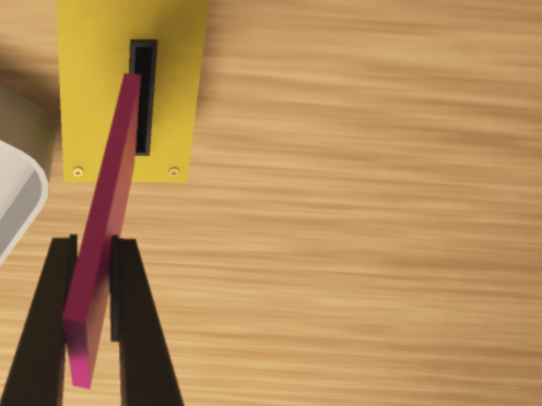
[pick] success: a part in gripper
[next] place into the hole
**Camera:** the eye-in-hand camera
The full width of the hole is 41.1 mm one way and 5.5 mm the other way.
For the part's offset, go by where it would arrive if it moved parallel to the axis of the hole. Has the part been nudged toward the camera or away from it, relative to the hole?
Toward it
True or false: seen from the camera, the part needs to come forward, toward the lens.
False
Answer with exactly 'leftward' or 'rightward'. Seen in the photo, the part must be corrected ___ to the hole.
rightward
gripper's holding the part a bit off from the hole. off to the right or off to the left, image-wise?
to the left
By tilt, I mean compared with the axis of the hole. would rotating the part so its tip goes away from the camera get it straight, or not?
yes
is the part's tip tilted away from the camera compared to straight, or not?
no
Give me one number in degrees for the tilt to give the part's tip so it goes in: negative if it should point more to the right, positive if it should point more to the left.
+13°
